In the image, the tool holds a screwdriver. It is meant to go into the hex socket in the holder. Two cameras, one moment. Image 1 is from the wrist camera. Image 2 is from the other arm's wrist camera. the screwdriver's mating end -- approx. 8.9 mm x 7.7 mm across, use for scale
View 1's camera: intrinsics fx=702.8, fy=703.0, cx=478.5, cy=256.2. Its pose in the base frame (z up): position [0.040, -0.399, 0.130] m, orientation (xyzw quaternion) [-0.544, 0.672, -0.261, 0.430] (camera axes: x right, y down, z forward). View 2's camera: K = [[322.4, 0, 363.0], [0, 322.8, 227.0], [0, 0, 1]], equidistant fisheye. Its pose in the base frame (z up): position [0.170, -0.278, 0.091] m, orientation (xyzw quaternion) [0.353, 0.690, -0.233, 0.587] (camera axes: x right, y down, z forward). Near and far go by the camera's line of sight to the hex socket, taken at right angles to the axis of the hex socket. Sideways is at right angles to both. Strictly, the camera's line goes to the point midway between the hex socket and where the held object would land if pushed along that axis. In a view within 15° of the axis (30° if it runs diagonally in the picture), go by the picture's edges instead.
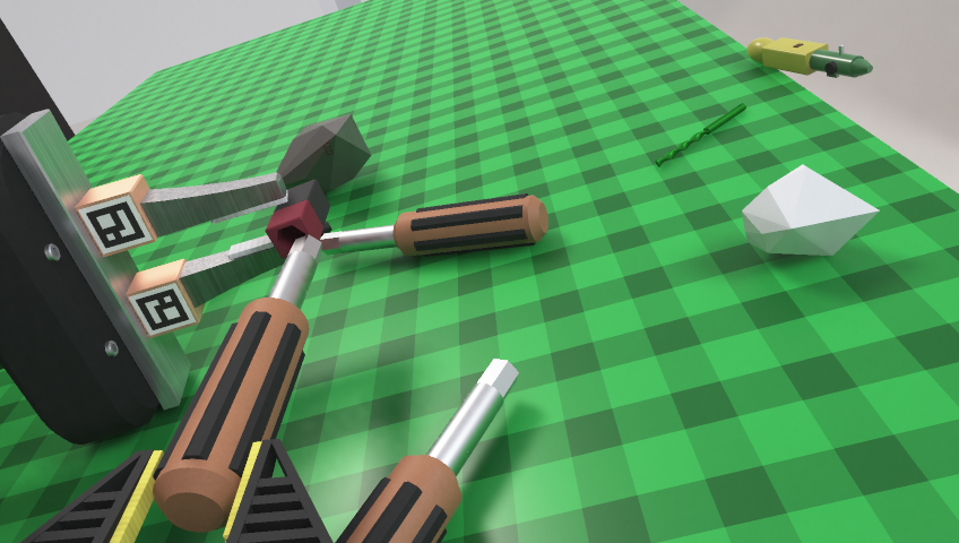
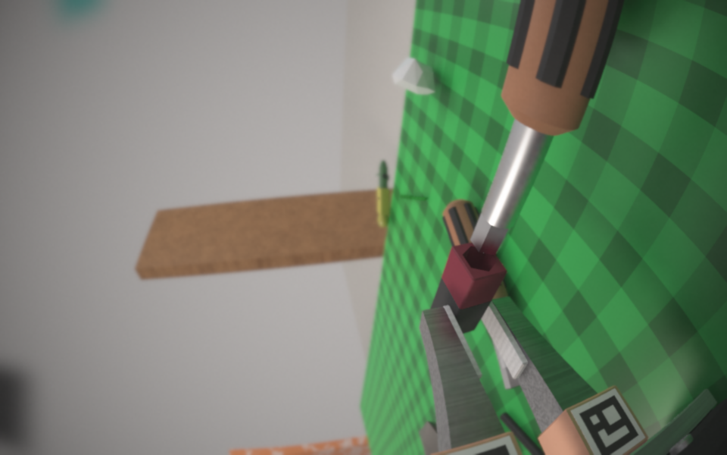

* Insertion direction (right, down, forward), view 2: [-0.06, 0.76, 0.65]
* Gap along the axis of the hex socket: 0 mm
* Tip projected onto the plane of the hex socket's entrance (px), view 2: [485, 245]
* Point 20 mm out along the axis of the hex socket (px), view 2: [505, 192]
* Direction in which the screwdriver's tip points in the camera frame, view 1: [0.02, -0.52, 0.85]
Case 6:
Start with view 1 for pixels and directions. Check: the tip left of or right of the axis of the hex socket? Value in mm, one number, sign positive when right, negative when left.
6
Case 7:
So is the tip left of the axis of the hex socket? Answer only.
No
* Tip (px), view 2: [485, 244]
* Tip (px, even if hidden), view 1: [309, 246]
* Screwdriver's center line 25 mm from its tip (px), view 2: [520, 164]
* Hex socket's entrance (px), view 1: [291, 238]
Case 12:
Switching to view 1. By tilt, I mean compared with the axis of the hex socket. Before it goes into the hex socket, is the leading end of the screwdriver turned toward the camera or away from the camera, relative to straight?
toward
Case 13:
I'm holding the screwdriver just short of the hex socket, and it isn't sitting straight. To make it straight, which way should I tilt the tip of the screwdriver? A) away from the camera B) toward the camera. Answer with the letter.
A
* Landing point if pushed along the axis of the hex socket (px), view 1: [309, 245]
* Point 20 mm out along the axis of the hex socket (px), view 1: [277, 274]
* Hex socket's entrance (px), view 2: [479, 258]
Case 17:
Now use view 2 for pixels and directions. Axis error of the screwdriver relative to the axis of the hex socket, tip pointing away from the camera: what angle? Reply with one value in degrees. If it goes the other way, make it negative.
2
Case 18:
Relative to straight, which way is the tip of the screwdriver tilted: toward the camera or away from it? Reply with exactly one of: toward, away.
away
